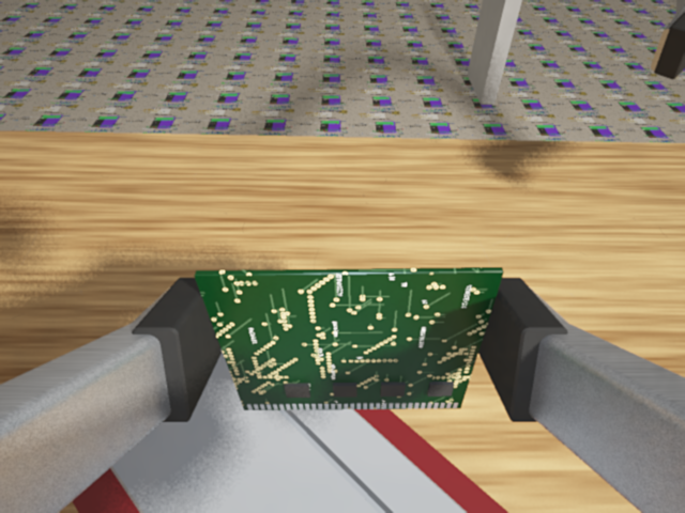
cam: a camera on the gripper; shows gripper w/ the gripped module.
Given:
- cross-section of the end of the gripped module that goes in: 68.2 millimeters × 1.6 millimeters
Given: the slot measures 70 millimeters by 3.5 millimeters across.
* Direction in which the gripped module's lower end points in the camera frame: [0.02, 0.70, 0.71]
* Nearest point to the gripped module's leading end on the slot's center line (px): (341, 433)
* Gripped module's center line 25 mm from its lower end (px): (350, 364)
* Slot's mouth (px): (340, 466)

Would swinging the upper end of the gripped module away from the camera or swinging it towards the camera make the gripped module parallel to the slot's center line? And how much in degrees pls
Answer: 1 degree away
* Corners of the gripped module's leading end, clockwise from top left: (249, 406), (455, 404), (456, 408), (248, 410)
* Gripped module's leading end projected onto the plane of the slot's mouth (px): (349, 442)
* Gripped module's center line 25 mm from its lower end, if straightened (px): (355, 363)

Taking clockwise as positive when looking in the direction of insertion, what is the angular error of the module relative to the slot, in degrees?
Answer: -44°

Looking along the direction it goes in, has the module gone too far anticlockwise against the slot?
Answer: Yes

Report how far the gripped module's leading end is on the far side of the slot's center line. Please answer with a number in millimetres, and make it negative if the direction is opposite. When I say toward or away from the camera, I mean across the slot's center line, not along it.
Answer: 8.7

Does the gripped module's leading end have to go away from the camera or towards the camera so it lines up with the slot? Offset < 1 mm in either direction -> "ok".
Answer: Towards
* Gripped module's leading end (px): (352, 407)

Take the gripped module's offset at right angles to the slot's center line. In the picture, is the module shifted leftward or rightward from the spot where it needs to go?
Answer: It's shifted rightward.

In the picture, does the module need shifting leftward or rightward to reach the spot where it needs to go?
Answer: It needs shifting leftward.

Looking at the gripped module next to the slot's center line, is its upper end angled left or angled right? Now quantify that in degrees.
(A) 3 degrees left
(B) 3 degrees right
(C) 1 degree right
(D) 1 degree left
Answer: A

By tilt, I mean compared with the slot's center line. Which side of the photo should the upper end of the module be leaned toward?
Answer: The right.
